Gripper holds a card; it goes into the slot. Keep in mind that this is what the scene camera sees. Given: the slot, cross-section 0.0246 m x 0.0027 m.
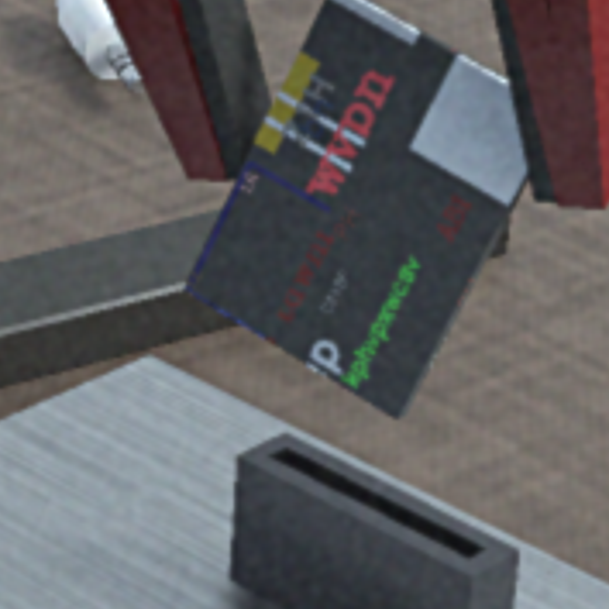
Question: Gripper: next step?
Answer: Swing the card's upper end 22 deg left and 11 deg toward the camera, pivoting on its lower end. Twist it 15 deg clockwise, as seen from its upper end. Shift the card 9 mm right and 5 mm toward the camera. Then slide it straight in.

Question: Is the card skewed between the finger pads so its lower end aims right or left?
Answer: left

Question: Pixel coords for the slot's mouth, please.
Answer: (375, 501)

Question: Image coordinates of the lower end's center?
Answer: (292, 353)

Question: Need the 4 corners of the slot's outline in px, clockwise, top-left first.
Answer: (267, 456), (286, 447), (487, 548), (469, 559)

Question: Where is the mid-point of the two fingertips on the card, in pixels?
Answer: (404, 172)

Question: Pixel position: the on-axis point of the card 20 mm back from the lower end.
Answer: (388, 163)

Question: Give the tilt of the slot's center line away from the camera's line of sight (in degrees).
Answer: 60 deg

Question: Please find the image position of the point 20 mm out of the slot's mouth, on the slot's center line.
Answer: (391, 308)

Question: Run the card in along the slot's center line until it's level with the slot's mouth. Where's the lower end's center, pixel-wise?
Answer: (284, 466)
